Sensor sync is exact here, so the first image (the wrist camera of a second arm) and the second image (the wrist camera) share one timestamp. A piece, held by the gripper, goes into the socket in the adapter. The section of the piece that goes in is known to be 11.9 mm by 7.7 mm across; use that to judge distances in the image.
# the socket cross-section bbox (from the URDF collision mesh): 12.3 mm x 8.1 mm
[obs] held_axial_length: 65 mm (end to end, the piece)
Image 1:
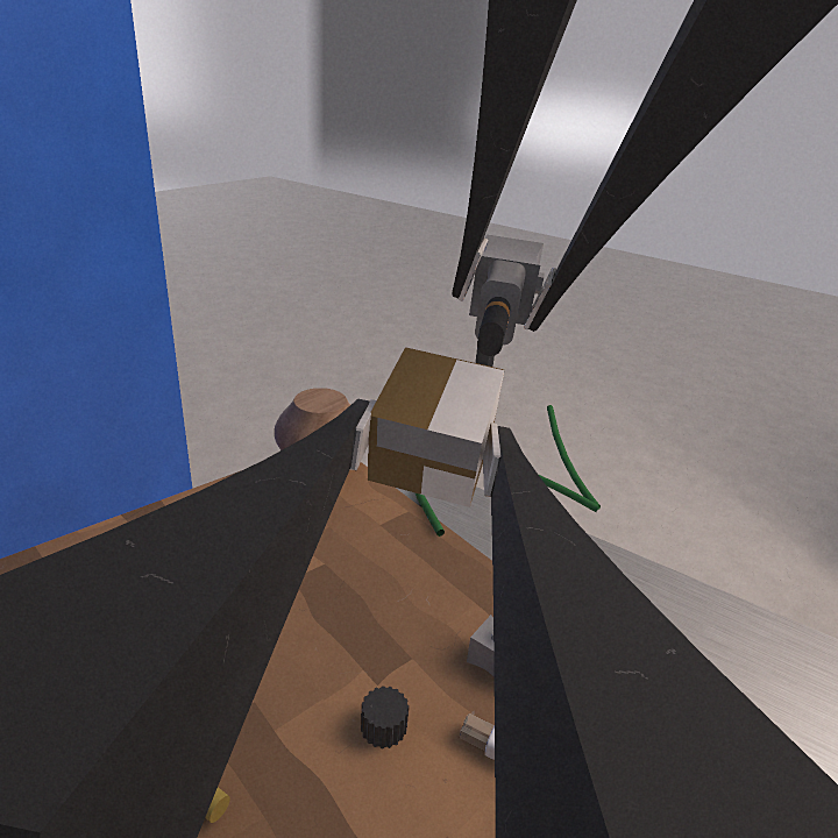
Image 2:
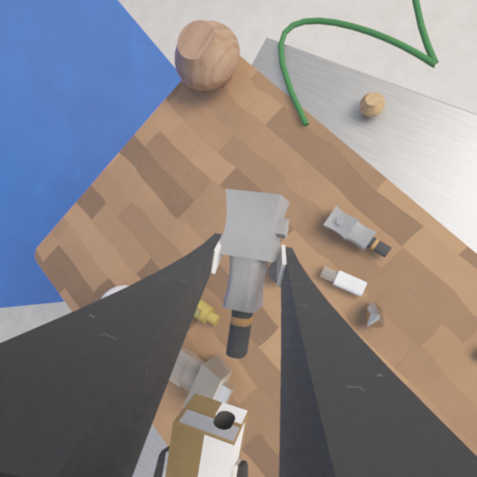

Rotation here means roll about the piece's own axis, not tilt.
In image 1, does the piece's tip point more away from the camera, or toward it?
toward
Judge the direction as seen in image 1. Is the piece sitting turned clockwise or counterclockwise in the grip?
counterclockwise
